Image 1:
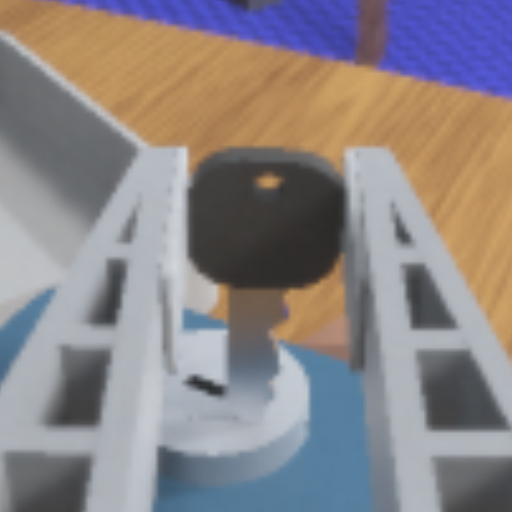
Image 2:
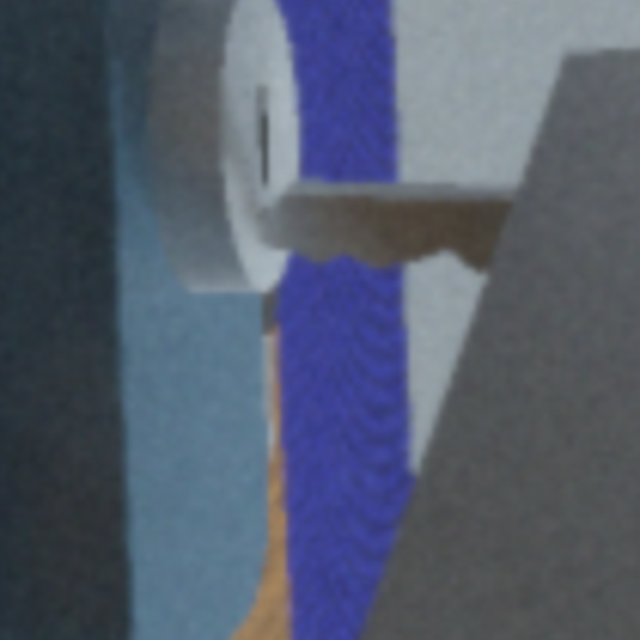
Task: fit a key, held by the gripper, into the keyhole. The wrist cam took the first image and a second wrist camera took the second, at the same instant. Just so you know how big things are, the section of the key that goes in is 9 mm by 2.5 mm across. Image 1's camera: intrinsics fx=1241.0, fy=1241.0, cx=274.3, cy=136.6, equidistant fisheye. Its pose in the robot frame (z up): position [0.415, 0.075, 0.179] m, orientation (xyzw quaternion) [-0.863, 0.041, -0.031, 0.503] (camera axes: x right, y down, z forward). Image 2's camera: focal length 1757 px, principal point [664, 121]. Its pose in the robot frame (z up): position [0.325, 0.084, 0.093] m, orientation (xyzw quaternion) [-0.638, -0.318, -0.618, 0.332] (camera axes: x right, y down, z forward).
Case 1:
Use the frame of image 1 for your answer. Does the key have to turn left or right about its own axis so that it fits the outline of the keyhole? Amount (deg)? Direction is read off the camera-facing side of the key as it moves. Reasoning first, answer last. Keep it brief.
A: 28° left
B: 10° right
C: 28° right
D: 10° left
Across its tip, its midline runs from [244, 415] to [262, 416]
Matched to the keyhole, that would run from [245, 412] to [261, 419]
So it's rolled about 28° right
So: A

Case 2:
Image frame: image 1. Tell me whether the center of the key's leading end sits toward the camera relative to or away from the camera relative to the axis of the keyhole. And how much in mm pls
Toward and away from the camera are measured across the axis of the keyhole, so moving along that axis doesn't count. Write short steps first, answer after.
Image 1: tip at [253, 415], keyhole at [213, 388]
Image 2: tip at [262, 227], keyhole at [263, 136]
Let g be the gap along the axis, d the offset away from image 1's camera, and s the offset to the right in image 1
s ≈ 6.0 mm
In image 1 it looks -4.2 mm out along the axis: 0.75 g + 0.66 d - 0.01 s = -4.2
In image 2 it looks -0.4 mm out along the axis: 0.97 g + 0.2 d + 0.12 s = -0.4
Solving: g = 0.2 mm, d = -6.5 mm
So: Toward, 6.5 mm

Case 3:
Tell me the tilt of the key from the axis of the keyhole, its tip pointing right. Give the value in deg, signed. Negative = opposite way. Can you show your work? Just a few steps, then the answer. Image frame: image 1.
Tip at [253, 415]
30 mm back along its center line: [263, 257]
If it were straight, that would be at [253, 253]
The difference has a component of 9.1 px right
At about 7.34 px/mm, that's 9.1 / 7.34 = 1.2 mm
Its back end leans asin(1.2 / 30) = 2° that way, so its tip points left
So: -2
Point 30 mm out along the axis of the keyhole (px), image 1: [210, 228]
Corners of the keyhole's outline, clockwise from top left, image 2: [257, 86], [265, 86], [268, 184], [261, 186]
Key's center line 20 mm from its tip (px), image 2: [474, 232]
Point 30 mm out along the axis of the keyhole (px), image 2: [576, 126]
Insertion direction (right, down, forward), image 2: [-1.00, 0.03, 0.02]
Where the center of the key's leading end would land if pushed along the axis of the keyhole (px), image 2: [259, 227]
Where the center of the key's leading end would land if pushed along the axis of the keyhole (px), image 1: [253, 417]
